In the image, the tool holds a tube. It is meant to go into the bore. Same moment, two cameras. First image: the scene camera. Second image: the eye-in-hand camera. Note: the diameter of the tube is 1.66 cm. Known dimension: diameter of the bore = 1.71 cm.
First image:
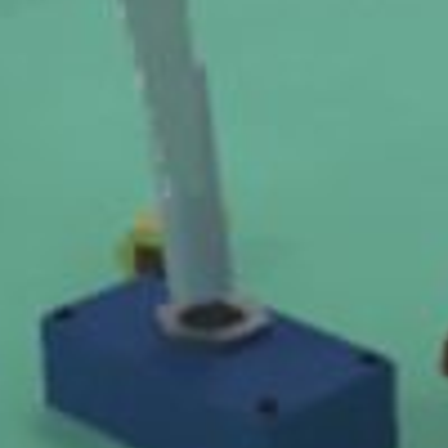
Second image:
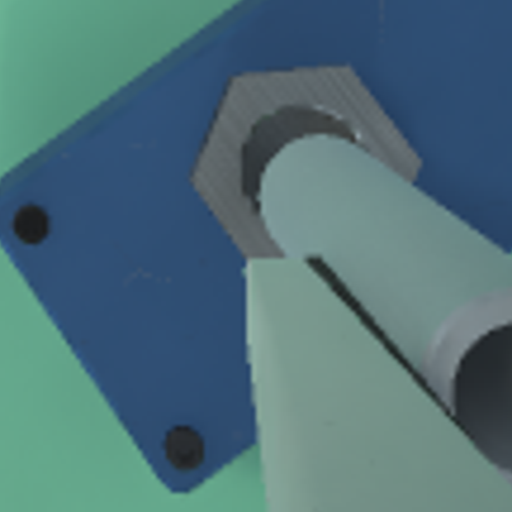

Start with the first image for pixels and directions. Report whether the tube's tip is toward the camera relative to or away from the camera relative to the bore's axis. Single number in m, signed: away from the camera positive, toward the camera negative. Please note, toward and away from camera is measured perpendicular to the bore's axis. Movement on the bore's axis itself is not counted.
-0.0008
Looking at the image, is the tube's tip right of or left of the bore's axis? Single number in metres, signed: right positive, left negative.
-0.0023
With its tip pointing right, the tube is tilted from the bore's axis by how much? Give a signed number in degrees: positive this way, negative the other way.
5
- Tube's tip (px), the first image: (202, 288)
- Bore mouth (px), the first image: (212, 315)
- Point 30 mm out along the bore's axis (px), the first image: (207, 206)
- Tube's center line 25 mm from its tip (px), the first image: (189, 199)
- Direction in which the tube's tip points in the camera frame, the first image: [0.13, 0.92, 0.37]
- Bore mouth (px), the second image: (305, 171)
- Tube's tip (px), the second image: (323, 199)
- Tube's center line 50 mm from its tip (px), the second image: (474, 346)
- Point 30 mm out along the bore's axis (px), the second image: (362, 209)
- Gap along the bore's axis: 0.0080 m
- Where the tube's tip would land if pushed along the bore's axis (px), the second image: (310, 190)
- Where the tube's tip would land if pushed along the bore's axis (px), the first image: (203, 316)
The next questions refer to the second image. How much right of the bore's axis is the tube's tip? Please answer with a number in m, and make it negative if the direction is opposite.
0.0005
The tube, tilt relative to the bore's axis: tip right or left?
Left
